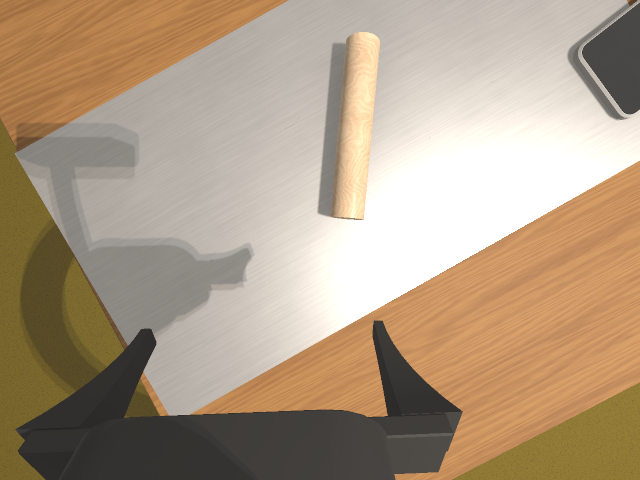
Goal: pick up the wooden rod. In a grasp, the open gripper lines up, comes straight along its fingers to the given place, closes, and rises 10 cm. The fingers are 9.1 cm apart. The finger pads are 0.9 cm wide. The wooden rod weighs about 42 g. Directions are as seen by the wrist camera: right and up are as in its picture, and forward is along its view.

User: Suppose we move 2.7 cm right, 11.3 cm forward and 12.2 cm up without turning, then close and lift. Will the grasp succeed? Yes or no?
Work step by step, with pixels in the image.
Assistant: Open fingertips: (266, 132) and (384, 129)
Their height above the table: 1.1 cm
Way in: clear.
The fingers overlap it by 2.0 cm from their tips.
Width at the pads: 2.6 cm
Once gripped, the pads press on it head-on.
Weight: about 42 g
Center of mass: (354, 131)
The pads can hold that.
Answer: Yes
